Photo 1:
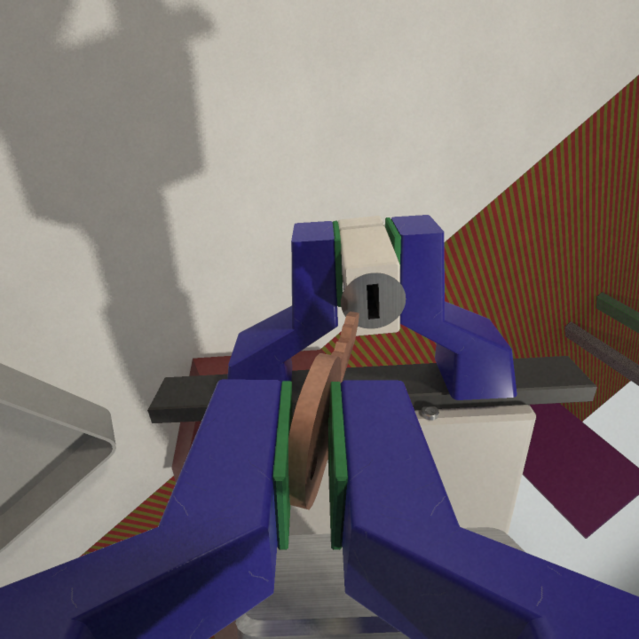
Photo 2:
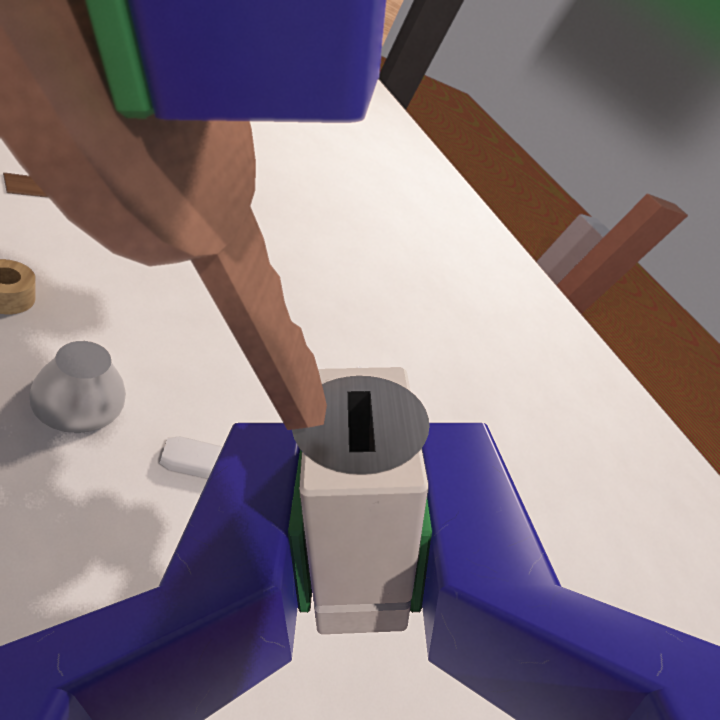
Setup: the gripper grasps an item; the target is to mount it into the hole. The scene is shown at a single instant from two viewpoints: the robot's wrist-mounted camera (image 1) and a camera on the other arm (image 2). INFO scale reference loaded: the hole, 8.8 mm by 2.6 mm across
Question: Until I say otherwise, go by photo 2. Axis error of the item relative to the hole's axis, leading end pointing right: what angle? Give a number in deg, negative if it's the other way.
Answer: 16
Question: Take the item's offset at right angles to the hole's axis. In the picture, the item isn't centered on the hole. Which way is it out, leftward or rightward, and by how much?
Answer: Leftward, 4.5 mm
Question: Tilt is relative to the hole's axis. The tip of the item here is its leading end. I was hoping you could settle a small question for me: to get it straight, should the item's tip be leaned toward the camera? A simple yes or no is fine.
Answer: Yes
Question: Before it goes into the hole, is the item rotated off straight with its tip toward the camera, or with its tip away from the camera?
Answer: It's rotated with its tip away from the camera.
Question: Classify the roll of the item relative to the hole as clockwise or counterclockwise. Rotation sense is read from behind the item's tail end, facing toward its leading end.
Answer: clockwise
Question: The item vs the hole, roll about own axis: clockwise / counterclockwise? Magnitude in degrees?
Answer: clockwise, 7°
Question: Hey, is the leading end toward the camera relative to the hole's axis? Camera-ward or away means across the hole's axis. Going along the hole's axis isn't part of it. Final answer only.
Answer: yes
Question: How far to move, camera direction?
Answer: 1.7 mm away from the camera.
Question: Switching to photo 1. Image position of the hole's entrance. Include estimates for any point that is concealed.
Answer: (373, 301)
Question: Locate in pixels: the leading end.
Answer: (354, 316)
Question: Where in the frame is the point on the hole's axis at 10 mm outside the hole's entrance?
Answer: (379, 327)
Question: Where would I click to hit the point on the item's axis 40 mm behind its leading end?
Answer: (300, 476)
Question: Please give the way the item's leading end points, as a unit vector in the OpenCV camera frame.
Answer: [0.26, -0.58, 0.78]
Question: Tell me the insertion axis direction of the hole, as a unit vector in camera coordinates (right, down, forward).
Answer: [-0.01, -0.54, 0.84]
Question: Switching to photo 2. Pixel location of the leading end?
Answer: (315, 416)
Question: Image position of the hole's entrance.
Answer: (360, 419)
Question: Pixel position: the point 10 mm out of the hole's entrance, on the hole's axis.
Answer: (360, 341)
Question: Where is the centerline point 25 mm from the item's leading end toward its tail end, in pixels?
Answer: (187, 159)
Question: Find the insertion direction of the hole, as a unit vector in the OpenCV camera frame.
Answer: [0.00, 0.79, 0.61]
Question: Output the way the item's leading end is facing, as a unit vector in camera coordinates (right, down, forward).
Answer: [0.27, 0.73, 0.63]
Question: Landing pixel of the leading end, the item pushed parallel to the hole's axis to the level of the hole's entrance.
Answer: (317, 433)
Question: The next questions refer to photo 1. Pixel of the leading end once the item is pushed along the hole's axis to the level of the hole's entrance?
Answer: (353, 310)
